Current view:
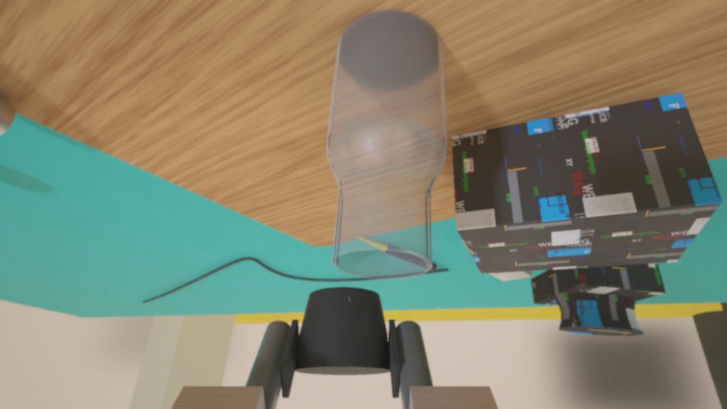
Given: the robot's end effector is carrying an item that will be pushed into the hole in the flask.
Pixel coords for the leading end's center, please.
x=344, y=296
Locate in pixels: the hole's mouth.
x=381, y=266
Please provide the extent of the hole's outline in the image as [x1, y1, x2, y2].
[336, 250, 428, 278]
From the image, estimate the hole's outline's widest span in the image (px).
92 px
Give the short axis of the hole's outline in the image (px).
28 px
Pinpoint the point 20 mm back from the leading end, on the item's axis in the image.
x=343, y=361
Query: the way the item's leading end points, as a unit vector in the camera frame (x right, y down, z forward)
[0.00, -0.89, 0.46]
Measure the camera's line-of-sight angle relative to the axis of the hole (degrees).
72.4°
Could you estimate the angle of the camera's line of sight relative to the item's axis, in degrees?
75.8°
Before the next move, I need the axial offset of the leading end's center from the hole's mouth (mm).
7.2 mm
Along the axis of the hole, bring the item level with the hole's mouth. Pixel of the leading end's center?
x=346, y=275
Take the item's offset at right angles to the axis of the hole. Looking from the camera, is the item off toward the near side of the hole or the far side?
Far side
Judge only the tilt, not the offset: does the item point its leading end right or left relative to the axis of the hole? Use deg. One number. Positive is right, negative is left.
-3.1
